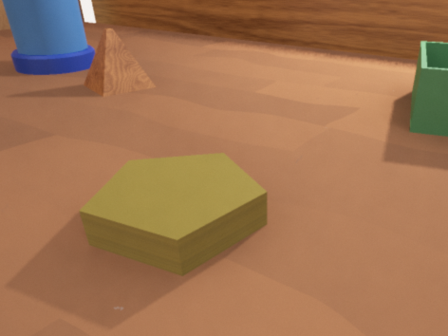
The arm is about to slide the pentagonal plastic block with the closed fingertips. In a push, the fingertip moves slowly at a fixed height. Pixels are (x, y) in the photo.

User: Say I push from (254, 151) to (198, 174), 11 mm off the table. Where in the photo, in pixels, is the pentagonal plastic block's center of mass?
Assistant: (179, 203)

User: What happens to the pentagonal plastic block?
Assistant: It slides, and turns counterclockwise by about 15° (seen from above).
